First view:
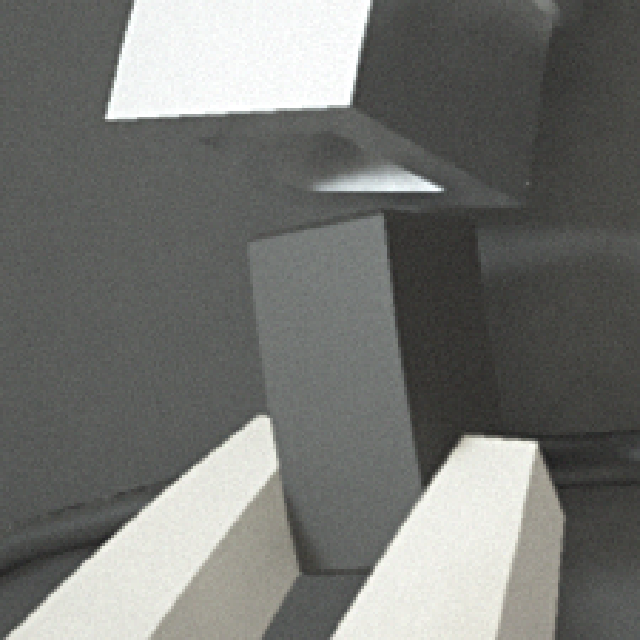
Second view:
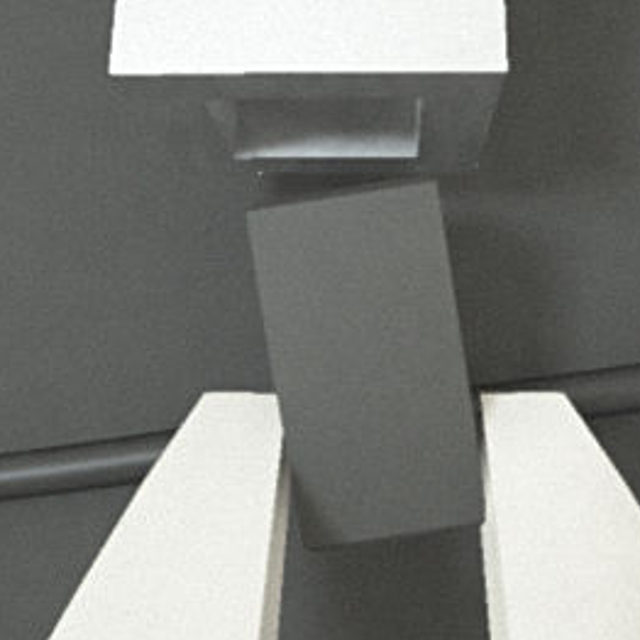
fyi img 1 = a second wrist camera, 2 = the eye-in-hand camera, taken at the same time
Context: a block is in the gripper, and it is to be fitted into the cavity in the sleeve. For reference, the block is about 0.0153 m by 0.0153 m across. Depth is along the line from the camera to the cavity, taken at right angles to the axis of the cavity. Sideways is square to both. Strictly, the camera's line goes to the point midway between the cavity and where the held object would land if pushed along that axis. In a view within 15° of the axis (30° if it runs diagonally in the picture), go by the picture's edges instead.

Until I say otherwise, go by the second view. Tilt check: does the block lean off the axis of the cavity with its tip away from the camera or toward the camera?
Toward

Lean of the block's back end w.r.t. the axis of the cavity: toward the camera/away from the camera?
Away

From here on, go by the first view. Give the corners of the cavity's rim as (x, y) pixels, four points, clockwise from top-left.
x=192, y=138, x=334, y=132, x=442, y=189, x=305, y=191

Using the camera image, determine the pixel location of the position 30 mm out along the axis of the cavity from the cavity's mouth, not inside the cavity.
x=281, y=522

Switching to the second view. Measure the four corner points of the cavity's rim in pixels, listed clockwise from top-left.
x=202, y=98, x=421, y=97, x=416, y=157, x=234, y=157

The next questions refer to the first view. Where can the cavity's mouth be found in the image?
x=318, y=164

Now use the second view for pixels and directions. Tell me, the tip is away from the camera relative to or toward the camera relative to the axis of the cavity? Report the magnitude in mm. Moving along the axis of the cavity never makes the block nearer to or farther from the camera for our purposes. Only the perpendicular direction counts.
Away, 5.5 mm

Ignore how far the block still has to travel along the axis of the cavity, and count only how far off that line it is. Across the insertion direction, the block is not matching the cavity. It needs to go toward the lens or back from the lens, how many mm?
Toward the lens, 5.5 mm.

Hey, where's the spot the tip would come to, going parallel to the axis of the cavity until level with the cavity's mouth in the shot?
x=342, y=149

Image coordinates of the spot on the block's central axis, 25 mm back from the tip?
x=387, y=472

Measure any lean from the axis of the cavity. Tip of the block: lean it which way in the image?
Right

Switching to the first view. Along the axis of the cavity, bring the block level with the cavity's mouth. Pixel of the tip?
x=369, y=182

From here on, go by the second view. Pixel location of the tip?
x=342, y=191

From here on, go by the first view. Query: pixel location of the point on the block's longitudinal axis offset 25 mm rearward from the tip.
x=404, y=509

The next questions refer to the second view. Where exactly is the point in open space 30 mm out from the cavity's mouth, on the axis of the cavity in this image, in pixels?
x=315, y=502

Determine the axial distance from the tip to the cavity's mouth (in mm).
3.8 mm

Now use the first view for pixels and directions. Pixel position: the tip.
x=362, y=225

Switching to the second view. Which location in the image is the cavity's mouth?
x=318, y=130
